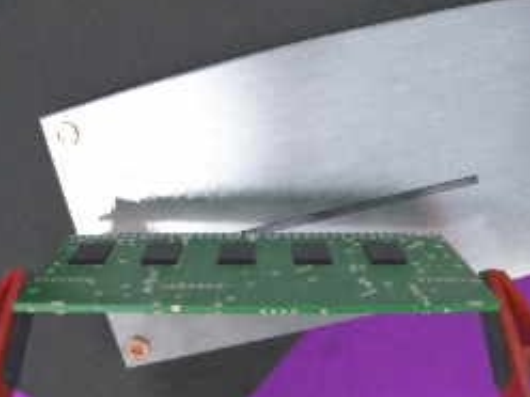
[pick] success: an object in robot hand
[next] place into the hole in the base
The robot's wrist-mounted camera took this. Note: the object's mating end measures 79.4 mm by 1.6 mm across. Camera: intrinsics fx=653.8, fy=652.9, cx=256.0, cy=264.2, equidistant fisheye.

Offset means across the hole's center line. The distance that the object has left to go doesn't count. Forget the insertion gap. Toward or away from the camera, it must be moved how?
Toward the camera
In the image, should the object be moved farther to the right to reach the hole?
Yes
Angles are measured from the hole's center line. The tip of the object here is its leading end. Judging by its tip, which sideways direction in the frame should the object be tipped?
Right
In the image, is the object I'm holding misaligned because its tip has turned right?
No
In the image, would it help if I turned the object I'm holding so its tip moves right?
Yes
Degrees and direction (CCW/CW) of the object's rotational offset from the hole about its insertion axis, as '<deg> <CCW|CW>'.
14.9 CW
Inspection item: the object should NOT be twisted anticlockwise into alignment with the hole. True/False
False
